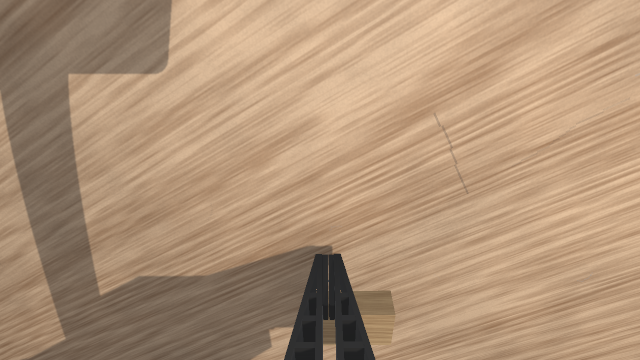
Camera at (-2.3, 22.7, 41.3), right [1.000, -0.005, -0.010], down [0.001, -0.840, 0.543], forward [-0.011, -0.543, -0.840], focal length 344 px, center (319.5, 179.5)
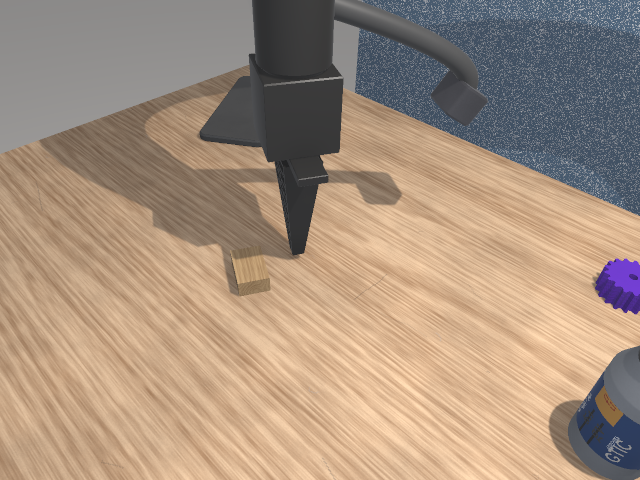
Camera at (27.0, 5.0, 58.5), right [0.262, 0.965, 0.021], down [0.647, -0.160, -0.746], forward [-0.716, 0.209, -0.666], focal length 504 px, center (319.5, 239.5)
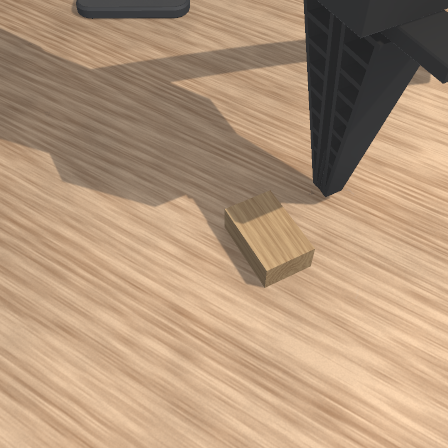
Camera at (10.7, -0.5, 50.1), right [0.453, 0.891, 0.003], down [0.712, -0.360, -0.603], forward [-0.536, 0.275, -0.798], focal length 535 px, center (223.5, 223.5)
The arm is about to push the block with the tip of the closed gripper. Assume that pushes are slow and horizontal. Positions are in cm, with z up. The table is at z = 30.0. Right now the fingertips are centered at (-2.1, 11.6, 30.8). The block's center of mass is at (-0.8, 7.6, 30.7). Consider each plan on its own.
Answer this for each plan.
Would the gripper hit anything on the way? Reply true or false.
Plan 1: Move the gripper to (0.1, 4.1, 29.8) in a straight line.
true
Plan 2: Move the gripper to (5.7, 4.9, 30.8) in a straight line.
true
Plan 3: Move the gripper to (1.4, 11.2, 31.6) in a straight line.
false
